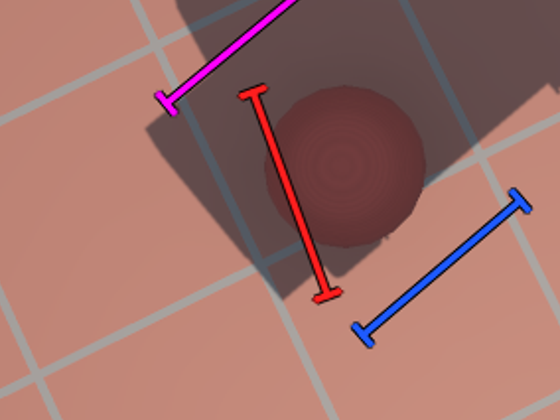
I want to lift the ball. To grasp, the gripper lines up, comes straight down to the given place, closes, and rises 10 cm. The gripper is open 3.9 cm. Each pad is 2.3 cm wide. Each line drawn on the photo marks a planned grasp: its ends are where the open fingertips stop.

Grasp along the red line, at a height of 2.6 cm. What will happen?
It slips out of the fingers as they lift.
